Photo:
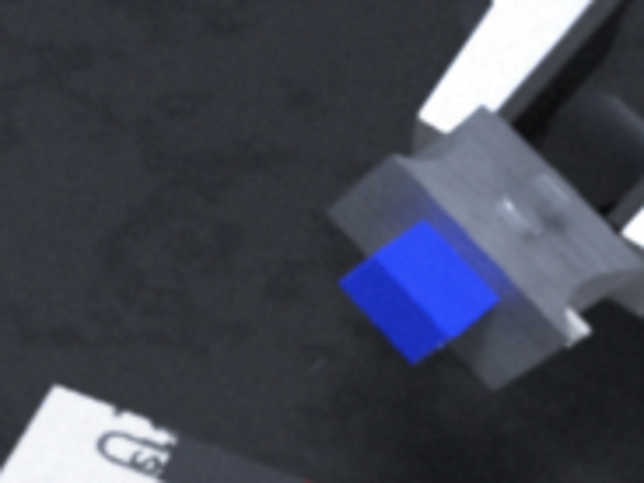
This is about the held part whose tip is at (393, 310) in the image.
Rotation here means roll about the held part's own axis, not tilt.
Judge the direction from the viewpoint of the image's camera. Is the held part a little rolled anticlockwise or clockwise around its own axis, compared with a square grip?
Clockwise
